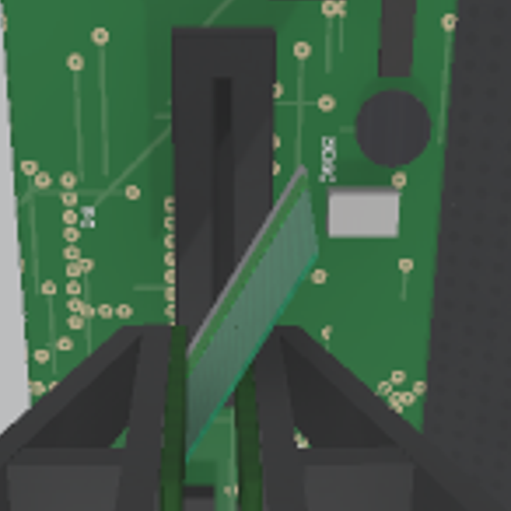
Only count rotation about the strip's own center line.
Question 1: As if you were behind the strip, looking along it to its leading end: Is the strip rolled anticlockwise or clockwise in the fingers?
clockwise
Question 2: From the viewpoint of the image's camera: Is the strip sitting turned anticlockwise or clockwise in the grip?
clockwise
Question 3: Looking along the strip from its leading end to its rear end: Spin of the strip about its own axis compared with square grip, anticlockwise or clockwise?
anticlockwise
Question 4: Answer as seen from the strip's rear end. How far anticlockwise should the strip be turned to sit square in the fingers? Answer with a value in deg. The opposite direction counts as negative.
+30
